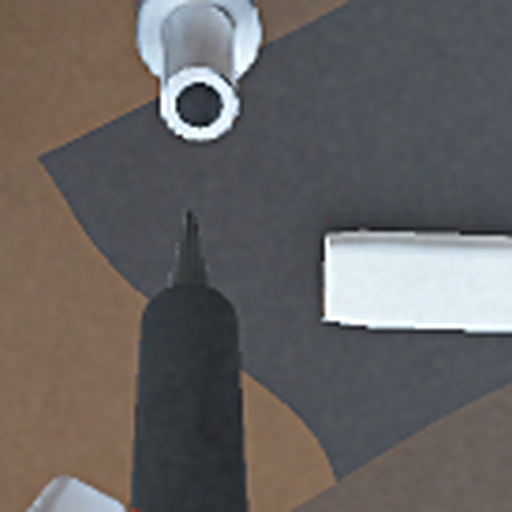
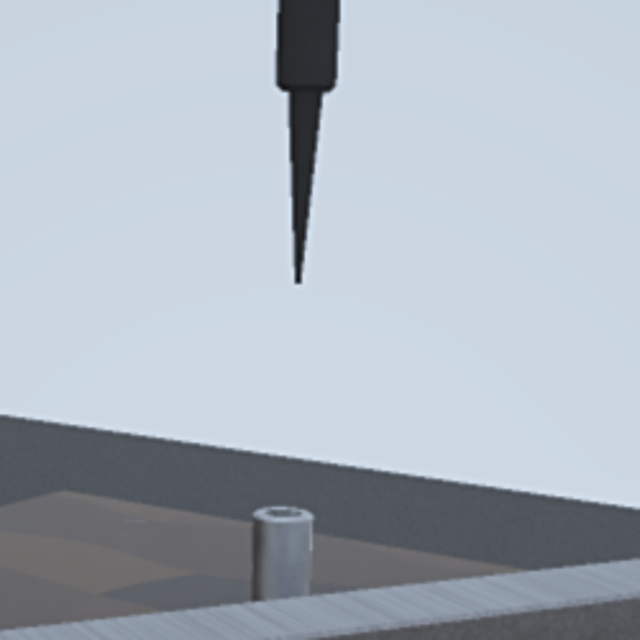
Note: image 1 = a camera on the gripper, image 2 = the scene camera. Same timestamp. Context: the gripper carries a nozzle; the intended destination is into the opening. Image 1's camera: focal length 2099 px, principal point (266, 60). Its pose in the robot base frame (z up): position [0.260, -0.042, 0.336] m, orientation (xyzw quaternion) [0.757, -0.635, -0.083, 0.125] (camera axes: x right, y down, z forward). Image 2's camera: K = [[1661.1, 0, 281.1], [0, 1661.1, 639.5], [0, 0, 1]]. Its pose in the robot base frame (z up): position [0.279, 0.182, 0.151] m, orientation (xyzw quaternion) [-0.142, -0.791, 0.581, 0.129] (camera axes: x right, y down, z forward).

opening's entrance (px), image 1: (199, 105)
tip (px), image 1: (189, 215)
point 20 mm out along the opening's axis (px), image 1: (200, 161)
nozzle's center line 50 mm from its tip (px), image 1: (189, 436)
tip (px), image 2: (297, 284)
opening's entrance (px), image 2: (283, 513)
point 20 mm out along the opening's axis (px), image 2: (288, 386)
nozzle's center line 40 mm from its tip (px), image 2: (309, 2)
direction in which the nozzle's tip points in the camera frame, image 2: [-0.04, 0.96, 0.29]
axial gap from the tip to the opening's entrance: 35.7 mm
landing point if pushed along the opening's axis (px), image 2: (288, 514)
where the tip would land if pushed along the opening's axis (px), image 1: (190, 107)
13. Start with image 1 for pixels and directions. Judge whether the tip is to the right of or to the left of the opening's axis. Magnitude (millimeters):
left, 1.1 mm
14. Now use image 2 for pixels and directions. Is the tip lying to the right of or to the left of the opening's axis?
right
